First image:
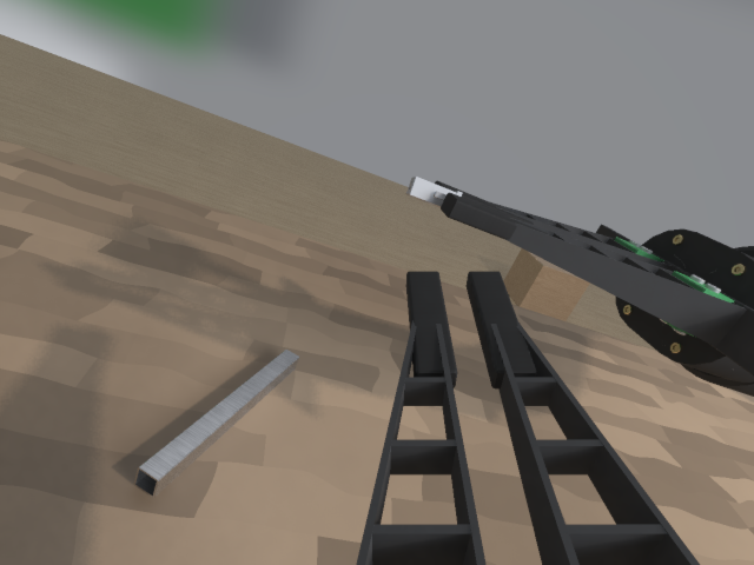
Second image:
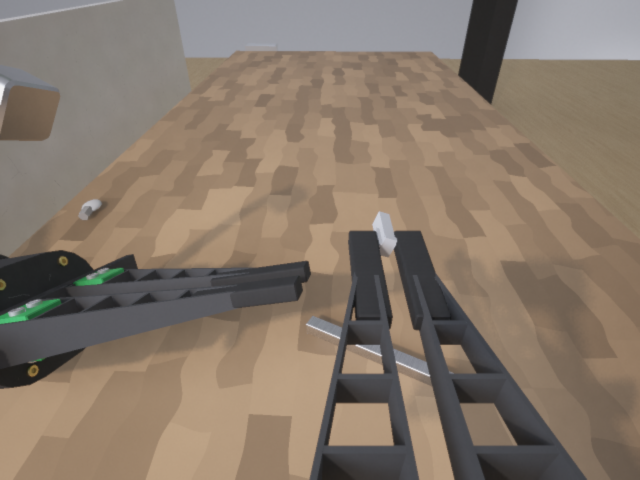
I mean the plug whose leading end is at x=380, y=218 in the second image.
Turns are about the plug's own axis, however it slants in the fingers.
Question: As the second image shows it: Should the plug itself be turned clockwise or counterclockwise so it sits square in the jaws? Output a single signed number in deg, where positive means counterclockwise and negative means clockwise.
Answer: 18
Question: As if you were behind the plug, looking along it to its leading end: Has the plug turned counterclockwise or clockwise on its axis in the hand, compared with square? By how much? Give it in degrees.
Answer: Clockwise, 18°
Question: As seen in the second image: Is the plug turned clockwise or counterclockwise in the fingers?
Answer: Clockwise
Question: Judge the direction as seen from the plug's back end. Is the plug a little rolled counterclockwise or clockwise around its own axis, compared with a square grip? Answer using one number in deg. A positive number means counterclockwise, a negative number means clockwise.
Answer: -18
